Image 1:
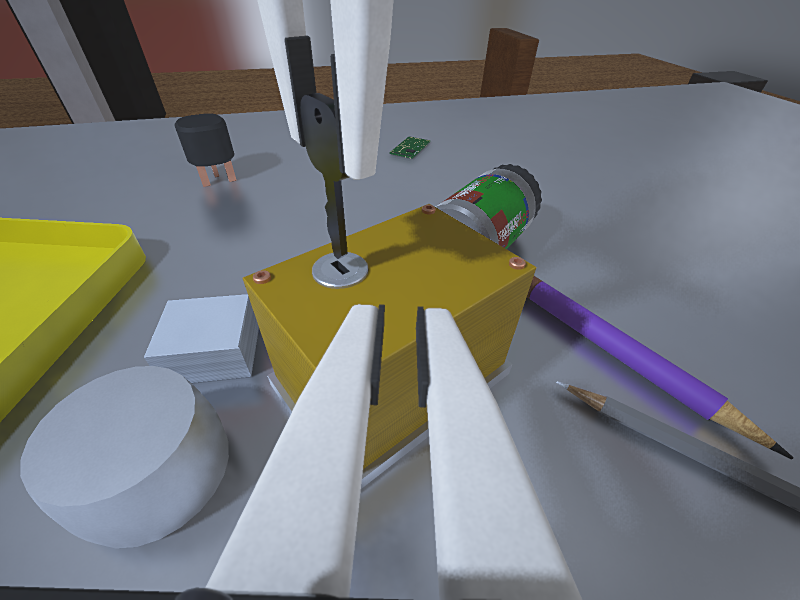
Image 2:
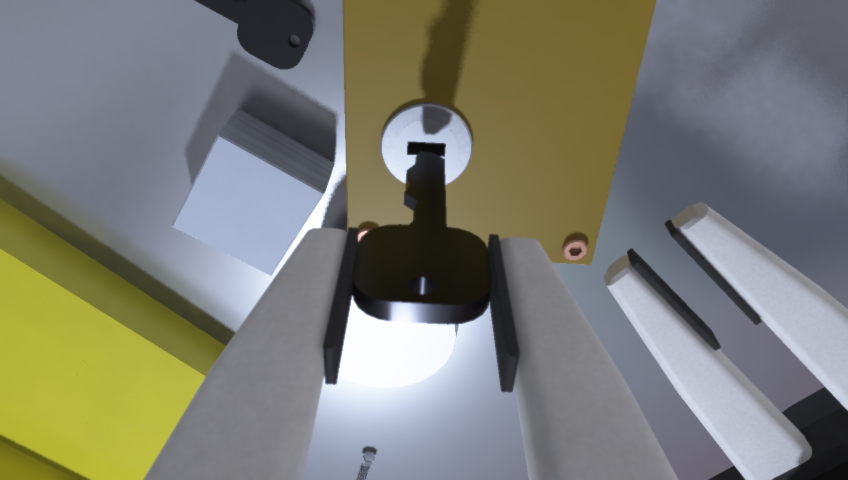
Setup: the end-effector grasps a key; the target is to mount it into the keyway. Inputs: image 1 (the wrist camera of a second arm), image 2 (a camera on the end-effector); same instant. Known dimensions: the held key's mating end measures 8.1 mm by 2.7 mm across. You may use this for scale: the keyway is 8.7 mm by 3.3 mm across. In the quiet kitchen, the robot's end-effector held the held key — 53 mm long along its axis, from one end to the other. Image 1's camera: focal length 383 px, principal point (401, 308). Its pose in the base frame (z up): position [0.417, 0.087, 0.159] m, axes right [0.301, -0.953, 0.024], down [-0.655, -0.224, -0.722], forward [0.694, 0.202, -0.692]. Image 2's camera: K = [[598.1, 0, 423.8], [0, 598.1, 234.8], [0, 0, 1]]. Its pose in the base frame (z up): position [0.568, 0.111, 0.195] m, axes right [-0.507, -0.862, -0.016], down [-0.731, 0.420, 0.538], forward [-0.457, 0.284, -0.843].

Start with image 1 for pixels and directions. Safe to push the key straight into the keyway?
Yes. It's lined up and straight, so slide it straight in.
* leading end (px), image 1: (339, 256)
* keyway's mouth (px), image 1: (340, 267)
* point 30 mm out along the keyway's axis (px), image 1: (331, 193)
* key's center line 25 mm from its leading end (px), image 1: (332, 193)
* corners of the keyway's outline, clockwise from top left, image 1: (330, 263), (337, 260), (350, 271), (342, 274)
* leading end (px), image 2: (425, 157)
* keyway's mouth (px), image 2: (426, 149)
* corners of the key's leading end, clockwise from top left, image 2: (420, 151), (431, 152), (430, 163), (420, 162)
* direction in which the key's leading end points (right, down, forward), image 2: [0.02, -0.54, 0.84]
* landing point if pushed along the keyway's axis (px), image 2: (426, 148)
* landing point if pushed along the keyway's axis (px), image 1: (340, 267)
